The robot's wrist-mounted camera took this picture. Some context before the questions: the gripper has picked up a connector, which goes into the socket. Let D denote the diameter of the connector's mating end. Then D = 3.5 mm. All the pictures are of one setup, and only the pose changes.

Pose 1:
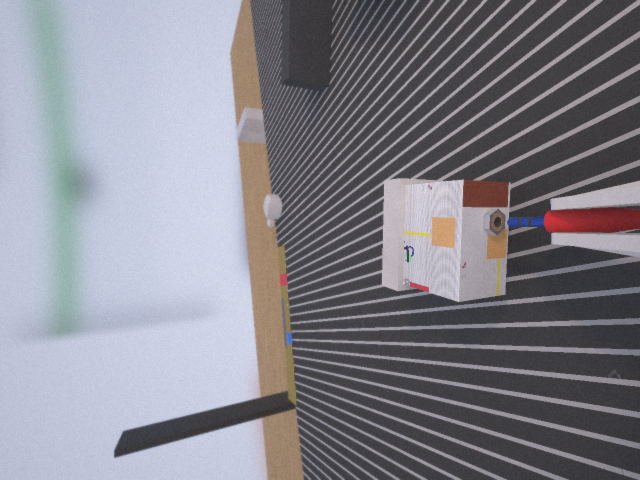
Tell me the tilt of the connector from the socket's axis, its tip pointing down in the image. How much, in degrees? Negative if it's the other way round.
+4

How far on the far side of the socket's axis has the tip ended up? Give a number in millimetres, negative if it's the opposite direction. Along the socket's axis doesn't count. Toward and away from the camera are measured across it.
+1.1

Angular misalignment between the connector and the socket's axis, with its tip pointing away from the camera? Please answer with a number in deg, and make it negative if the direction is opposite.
0

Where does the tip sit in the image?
x=509, y=222

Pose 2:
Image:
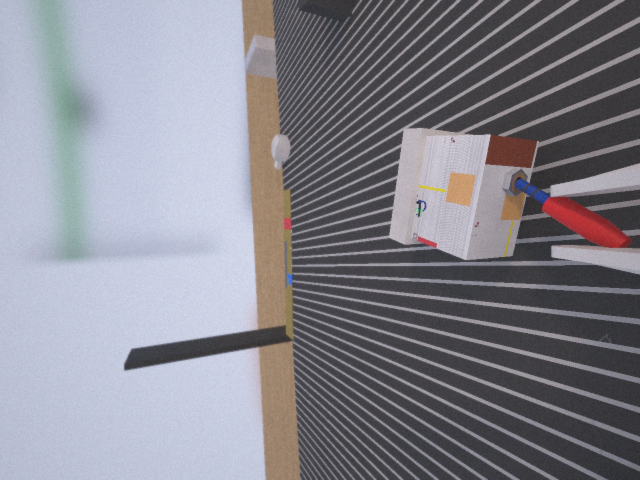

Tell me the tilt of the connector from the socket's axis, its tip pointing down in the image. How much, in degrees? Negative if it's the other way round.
-22

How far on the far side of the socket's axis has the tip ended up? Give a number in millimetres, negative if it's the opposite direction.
-1.3

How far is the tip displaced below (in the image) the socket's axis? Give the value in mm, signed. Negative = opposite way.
-0.1

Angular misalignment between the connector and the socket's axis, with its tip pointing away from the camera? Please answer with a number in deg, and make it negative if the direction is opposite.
0

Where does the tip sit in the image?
x=517, y=182

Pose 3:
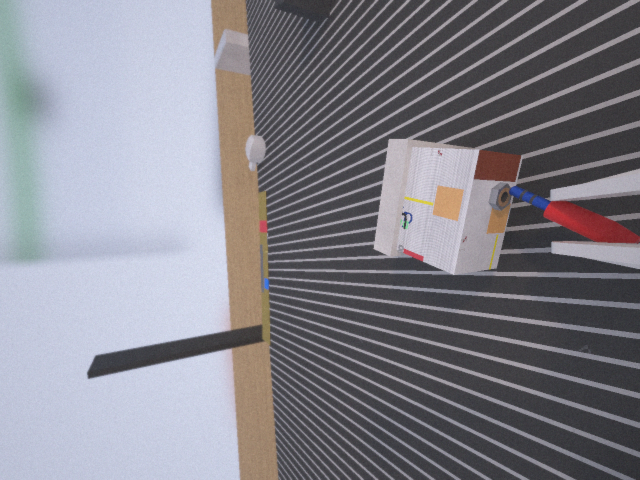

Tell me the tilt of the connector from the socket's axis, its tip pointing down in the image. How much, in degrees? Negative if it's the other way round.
-16

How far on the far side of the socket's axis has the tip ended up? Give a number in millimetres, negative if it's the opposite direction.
0.0

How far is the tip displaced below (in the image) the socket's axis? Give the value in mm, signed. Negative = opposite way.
-3.0

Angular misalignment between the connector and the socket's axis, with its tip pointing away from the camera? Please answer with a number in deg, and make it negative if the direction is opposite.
-6

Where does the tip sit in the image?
x=511, y=189

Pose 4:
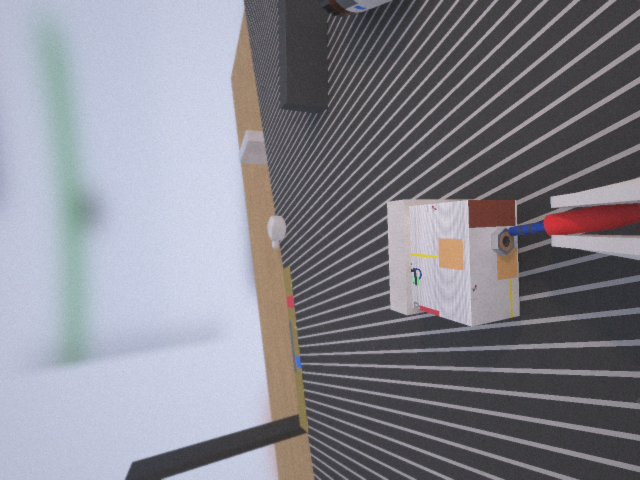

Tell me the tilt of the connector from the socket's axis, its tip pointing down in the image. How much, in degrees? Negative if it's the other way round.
+8

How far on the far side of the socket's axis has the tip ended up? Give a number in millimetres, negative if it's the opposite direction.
+1.7

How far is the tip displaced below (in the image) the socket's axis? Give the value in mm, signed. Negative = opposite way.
-3.6

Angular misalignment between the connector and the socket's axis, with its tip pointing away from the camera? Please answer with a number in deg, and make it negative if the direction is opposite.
+1

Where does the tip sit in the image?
x=510, y=231

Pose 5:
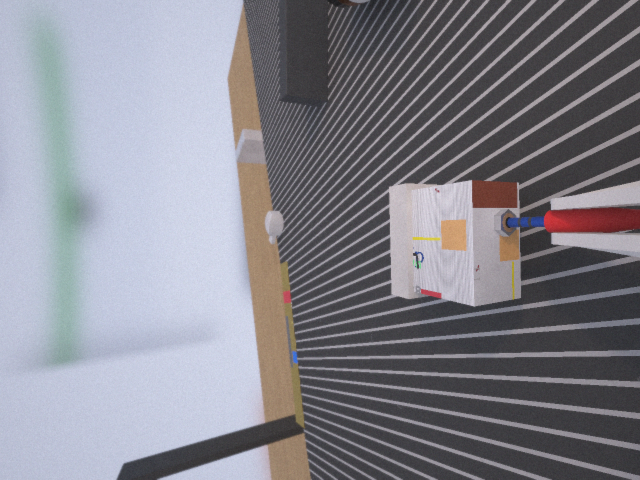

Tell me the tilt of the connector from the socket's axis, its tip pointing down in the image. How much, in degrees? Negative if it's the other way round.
0

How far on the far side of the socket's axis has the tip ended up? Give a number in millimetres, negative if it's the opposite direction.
0.0

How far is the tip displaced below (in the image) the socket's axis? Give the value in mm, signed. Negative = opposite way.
0.0

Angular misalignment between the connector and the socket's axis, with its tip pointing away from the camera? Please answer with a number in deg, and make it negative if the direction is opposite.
0

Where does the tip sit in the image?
x=509, y=222

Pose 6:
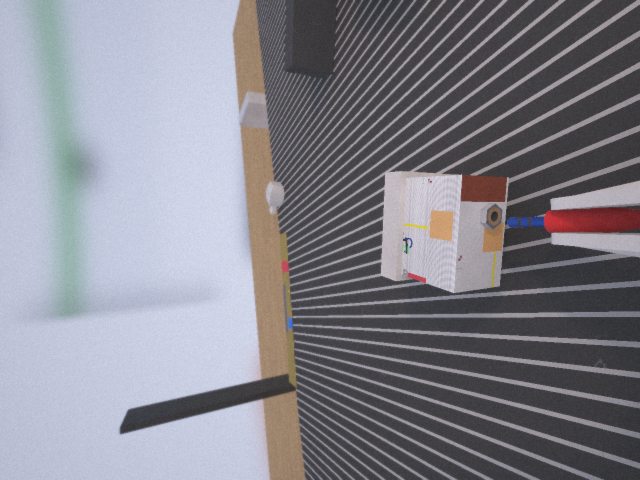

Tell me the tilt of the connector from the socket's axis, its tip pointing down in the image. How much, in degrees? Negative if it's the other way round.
+6

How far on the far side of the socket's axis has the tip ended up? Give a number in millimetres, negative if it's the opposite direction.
-0.7

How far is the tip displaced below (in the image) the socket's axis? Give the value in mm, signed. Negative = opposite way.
+1.8

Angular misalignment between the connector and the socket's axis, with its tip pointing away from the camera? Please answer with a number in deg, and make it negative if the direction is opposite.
0

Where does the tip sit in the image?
x=509, y=222

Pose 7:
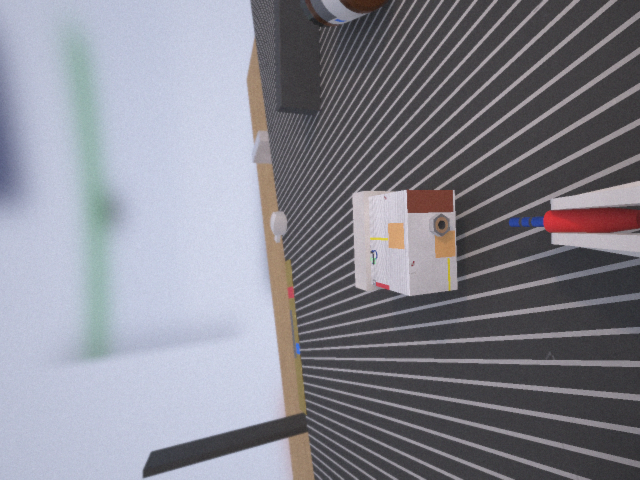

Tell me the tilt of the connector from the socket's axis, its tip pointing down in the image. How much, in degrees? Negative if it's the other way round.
0

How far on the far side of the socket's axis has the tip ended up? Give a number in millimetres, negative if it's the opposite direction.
+9.1

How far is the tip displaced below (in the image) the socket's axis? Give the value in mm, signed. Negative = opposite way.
-0.3

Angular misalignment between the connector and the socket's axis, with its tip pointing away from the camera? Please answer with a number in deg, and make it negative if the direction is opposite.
0

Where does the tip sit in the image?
x=511, y=222

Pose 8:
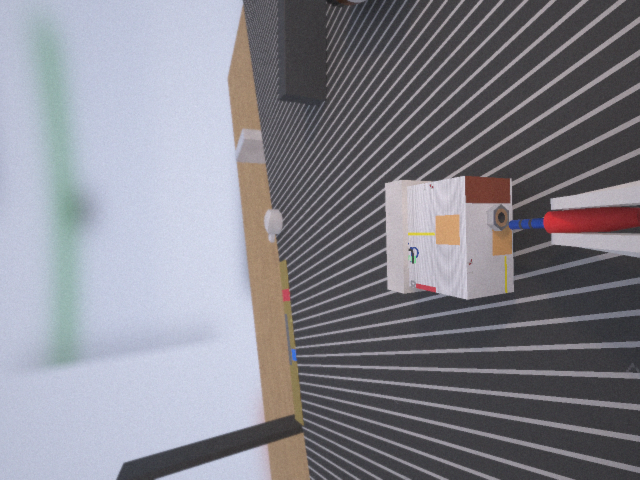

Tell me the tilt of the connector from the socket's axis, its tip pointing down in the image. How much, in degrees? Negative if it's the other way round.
+2

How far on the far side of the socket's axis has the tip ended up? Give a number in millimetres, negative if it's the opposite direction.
+1.0

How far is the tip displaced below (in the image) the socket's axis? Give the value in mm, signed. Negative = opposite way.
+2.9

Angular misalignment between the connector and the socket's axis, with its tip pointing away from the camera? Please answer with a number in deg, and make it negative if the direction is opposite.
+3

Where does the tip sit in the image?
x=510, y=225
